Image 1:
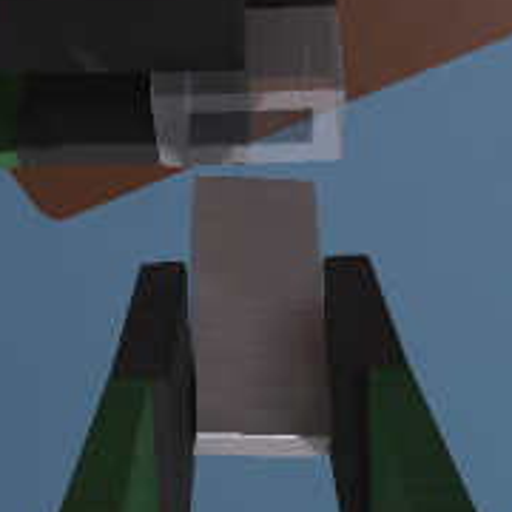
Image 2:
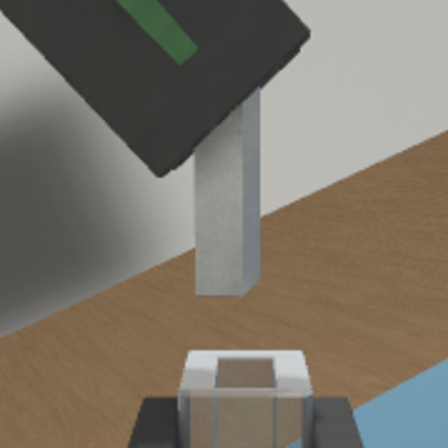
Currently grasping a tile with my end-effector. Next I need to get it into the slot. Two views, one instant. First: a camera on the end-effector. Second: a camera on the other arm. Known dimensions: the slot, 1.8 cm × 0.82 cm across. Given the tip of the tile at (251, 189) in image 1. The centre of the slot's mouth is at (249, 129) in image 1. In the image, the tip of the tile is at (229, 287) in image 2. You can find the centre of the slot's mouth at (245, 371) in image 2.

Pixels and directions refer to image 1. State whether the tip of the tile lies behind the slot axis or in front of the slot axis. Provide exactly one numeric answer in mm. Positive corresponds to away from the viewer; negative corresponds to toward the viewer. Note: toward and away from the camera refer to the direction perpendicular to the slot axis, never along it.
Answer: -2
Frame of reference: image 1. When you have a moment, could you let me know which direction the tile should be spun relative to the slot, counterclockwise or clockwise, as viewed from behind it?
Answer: Counterclockwise
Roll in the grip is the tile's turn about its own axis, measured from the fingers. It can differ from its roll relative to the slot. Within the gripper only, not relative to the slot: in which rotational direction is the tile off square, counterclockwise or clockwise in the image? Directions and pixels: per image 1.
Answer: Clockwise
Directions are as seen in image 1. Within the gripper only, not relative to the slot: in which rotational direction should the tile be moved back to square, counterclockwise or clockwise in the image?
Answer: Counterclockwise
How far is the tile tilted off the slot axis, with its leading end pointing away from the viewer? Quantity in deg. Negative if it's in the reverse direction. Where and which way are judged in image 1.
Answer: 0
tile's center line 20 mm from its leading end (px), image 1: (257, 323)
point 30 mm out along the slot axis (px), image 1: (256, 319)
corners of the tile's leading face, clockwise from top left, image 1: (194, 174), (314, 179), (306, 204), (190, 199)
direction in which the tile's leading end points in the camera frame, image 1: [-0.03, -0.80, 0.59]
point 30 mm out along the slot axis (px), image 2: (245, 152)
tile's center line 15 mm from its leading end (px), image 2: (228, 177)
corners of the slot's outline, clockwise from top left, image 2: (217, 356), (273, 356), (277, 387), (214, 387)
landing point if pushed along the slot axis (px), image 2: (229, 371)
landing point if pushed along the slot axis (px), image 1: (249, 120)
